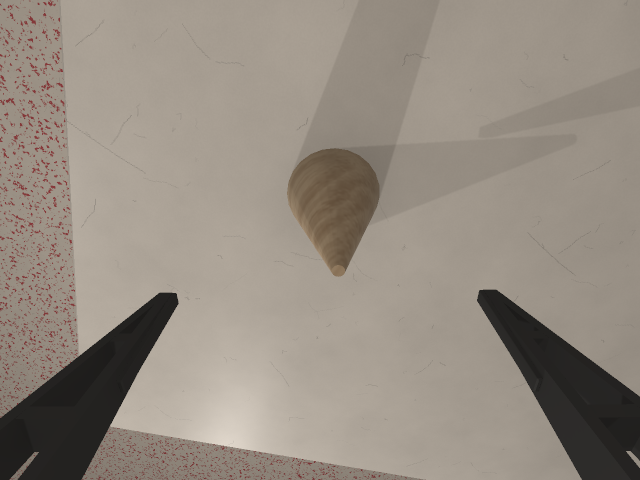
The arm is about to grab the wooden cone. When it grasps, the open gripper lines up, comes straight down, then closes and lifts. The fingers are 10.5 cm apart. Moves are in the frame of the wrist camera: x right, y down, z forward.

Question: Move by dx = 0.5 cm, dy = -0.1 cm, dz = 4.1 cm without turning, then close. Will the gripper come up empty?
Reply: Yes.

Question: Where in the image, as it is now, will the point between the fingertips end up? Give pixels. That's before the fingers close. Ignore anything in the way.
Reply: (336, 280)
